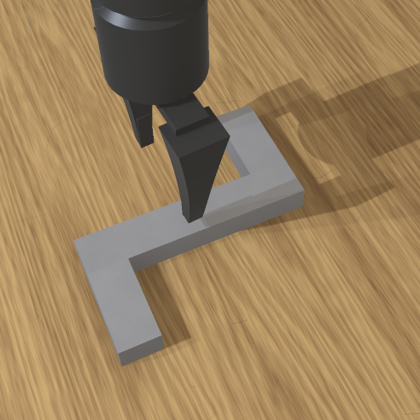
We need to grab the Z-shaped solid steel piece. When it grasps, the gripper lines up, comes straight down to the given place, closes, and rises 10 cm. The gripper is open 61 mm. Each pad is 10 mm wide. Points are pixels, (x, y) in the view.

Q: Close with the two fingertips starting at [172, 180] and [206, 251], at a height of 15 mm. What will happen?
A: It's held firmly, and lifts cleanly.
